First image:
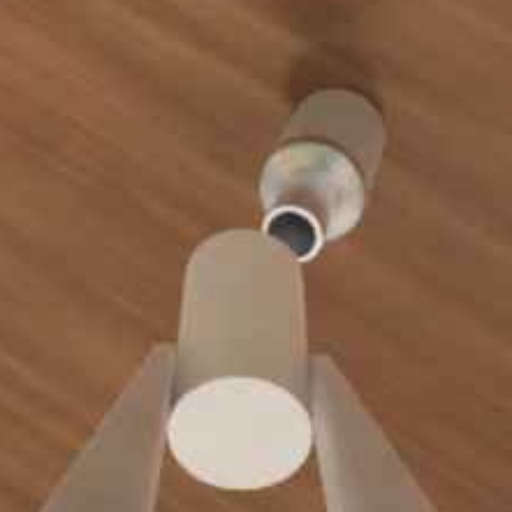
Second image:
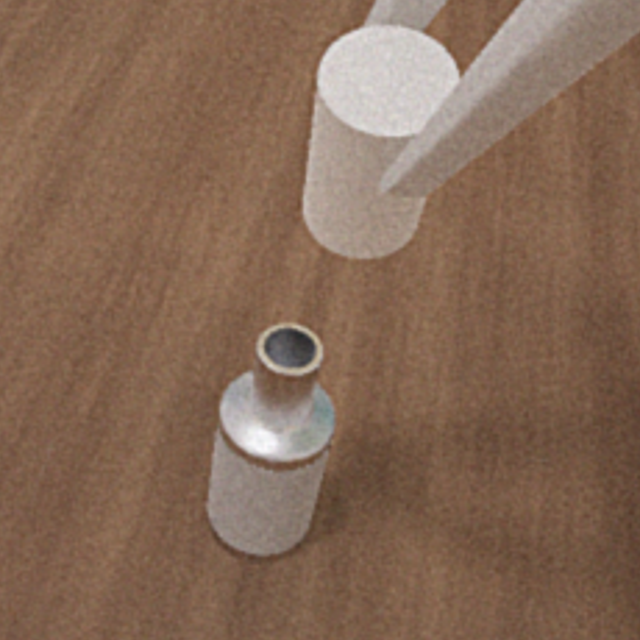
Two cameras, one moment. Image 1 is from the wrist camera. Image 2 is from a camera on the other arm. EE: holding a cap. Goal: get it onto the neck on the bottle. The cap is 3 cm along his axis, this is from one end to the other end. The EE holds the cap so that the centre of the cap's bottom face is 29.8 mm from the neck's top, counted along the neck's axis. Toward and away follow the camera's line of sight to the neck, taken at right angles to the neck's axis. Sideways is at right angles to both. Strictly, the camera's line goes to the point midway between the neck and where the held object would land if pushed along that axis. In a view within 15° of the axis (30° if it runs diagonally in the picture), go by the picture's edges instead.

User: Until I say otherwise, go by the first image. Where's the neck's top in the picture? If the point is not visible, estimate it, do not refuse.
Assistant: (291, 234)

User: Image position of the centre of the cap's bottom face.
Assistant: (244, 277)

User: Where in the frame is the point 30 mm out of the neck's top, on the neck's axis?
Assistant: (250, 324)

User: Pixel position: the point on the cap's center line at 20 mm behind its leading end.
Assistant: (241, 373)

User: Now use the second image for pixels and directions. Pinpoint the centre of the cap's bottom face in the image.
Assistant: (360, 209)

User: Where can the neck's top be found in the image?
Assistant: (290, 347)

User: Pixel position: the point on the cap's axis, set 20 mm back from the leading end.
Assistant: (378, 128)

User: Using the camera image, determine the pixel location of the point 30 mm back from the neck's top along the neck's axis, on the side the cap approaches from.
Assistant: (315, 219)

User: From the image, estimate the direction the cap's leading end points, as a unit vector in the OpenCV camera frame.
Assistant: [0.04, 0.45, 0.89]

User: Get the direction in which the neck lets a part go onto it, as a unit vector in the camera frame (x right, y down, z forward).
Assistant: [-0.04, 0.67, 0.74]

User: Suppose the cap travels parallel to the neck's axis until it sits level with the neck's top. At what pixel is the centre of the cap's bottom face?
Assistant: (330, 337)

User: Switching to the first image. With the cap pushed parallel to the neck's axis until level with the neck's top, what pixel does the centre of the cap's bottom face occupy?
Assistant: (286, 195)

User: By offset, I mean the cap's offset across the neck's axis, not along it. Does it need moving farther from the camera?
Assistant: Yes.

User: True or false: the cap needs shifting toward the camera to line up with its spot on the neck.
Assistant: False

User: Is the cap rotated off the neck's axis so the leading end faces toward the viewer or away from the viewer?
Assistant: Toward

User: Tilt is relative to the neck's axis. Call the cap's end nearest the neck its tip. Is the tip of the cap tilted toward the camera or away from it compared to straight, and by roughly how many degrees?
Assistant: Toward the camera, 2°

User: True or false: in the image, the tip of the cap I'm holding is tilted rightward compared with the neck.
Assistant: False

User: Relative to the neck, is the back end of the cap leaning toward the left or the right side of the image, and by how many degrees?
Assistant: Toward the right side, 16 degrees

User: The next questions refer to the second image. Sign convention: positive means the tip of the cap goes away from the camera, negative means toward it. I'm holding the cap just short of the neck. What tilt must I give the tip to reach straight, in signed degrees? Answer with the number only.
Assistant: -16

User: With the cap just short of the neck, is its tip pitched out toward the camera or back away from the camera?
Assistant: Back away from the camera

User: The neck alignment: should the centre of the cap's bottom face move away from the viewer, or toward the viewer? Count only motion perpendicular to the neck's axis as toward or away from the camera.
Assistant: Toward

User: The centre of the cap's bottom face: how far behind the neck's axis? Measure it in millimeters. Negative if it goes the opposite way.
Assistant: 4.3
